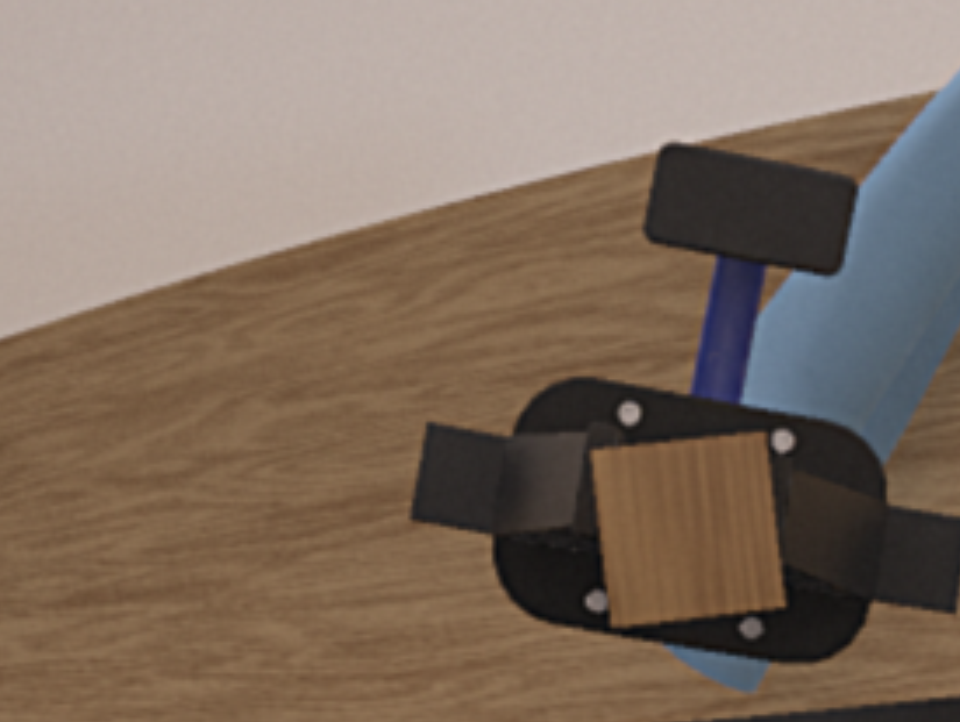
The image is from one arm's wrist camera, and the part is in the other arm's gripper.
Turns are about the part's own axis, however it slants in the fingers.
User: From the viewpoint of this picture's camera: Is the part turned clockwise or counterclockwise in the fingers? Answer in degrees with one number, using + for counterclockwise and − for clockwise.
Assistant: 16
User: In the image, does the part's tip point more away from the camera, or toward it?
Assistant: Toward
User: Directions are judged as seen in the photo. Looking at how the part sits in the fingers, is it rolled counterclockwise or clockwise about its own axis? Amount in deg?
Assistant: 16° counterclockwise
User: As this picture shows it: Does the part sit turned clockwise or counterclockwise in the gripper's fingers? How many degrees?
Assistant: 16° counterclockwise
